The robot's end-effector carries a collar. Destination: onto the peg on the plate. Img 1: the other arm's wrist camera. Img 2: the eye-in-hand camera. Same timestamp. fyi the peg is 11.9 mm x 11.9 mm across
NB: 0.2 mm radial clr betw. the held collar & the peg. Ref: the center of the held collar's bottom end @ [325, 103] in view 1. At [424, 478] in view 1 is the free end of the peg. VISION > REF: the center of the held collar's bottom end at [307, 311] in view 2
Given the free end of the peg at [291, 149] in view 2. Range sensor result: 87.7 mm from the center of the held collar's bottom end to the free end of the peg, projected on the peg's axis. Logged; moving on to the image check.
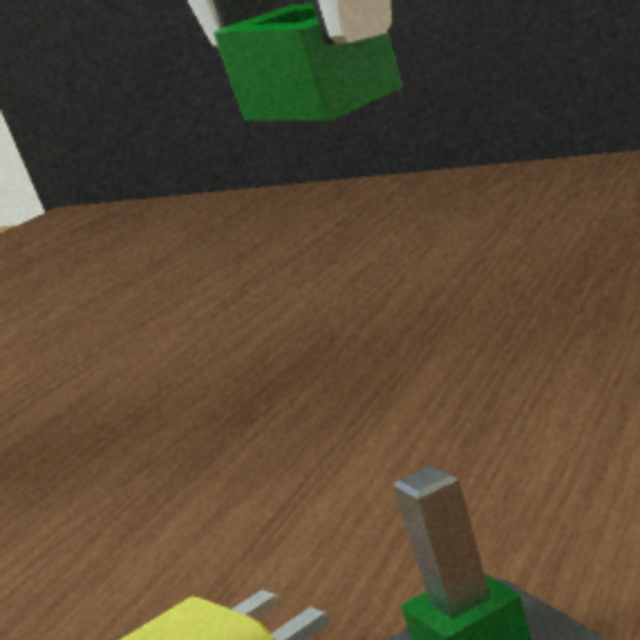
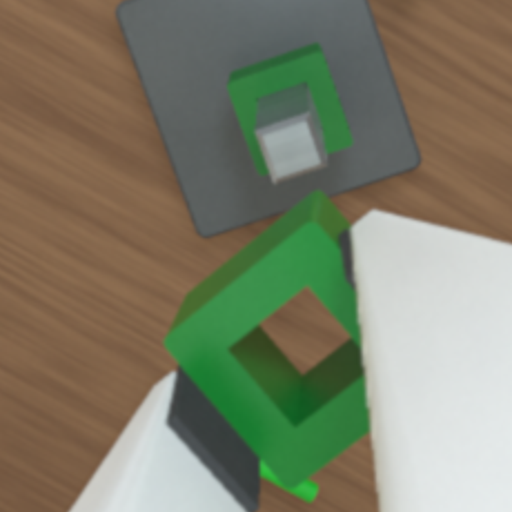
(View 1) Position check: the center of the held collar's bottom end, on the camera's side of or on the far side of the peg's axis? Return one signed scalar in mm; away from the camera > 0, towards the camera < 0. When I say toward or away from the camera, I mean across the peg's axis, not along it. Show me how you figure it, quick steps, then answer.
View 1: leading end at [325, 103], peg at [424, 478]
View 2: leading end at [307, 311], peg at [291, 149]
Let g be the gap along the axis, d the offset away from view 1's camera, and s the offset to the right in view 1
s ≈ 1.6 mm
In view 1 it looks 79.9 mm out along the axis: 0.9 g + 0.43 d = 79.9
In view 2 it looks 1.2 mm across the axis (right is positive): 0.99 d - 0.13 s = 1.2
Solving: g = 88.1 mm, d = 1.4 mm
Answer: 1.4
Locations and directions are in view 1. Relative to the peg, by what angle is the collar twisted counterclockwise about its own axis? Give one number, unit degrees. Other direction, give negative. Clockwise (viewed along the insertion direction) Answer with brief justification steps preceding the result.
Across its leading end, its midline runs from [282, 103] to [369, 103]
Matched to the peg, that would run from [298, 97] to [353, 110]
So it's rolled about 21° counterclockwise
Answer: 21
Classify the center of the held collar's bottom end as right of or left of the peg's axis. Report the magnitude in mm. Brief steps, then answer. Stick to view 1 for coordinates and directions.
Leading end at [325, 103], peg at [424, 478]
Gap along the axis ≈ 87.7 mm
Pushed straight on, it lands at [430, 474]
Its miss has a component of 6.7 px right
Scale that way ≈ 4.13 px/mm
Offset = 6.7 / 4.13 = 1.6 mm
Answer: 1.6 mm right
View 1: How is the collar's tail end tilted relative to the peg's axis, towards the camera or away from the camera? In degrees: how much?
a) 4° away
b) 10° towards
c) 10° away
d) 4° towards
d
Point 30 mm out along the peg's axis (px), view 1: [392, 365]
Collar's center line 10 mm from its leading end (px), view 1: [309, 52]
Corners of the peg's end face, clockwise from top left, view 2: [262, 135], [305, 120], [321, 163], [277, 178]
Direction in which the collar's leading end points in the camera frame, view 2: [0.12, -0.12, 0.99]
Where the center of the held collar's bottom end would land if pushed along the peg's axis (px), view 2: [297, 157]
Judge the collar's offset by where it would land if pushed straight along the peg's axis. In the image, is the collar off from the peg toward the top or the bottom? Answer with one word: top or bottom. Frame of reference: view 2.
bottom
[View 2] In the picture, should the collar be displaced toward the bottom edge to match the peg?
No
